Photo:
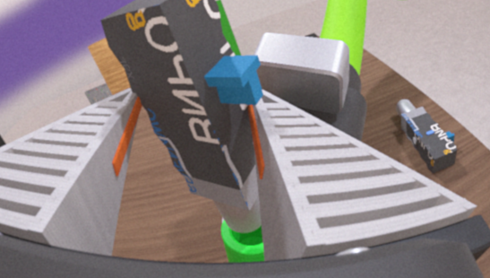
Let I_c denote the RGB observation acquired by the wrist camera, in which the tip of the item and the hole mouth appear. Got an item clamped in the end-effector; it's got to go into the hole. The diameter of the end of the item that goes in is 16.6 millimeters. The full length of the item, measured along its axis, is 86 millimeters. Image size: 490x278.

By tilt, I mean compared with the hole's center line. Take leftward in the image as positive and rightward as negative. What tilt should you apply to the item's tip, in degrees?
11°
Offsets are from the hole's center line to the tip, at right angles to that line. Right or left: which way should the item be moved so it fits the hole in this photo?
right
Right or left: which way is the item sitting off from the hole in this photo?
left
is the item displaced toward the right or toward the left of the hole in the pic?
toward the left
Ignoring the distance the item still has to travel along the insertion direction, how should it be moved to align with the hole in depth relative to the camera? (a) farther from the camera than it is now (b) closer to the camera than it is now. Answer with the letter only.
a
